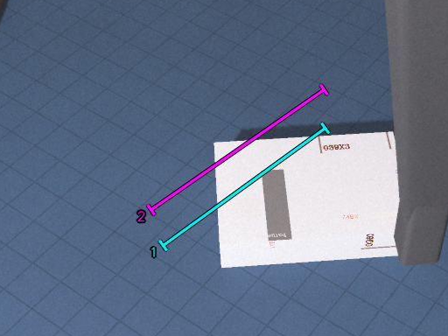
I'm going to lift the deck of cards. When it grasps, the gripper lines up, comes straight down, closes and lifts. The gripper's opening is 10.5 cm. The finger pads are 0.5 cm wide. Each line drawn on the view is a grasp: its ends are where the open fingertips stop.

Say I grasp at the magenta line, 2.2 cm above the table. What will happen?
The fingers miss it, and close on air.
